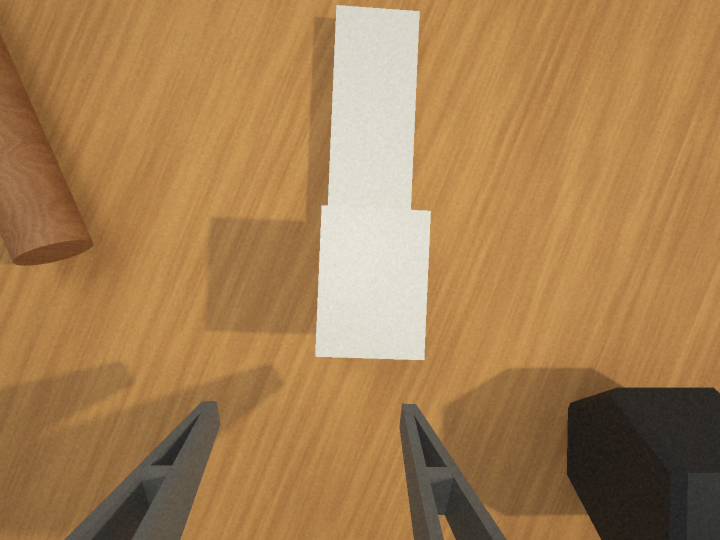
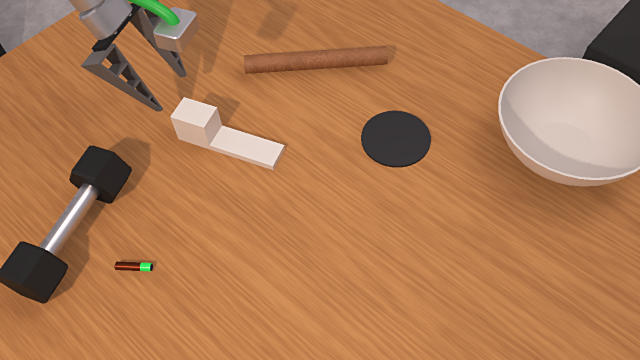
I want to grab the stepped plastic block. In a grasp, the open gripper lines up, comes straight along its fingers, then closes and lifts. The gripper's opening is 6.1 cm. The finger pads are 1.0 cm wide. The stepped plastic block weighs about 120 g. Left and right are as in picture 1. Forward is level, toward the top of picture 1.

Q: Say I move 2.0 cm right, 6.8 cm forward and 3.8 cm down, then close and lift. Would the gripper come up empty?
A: No

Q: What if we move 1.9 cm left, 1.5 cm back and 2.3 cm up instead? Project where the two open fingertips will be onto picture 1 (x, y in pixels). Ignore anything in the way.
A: (118, 505) and (346, 505)
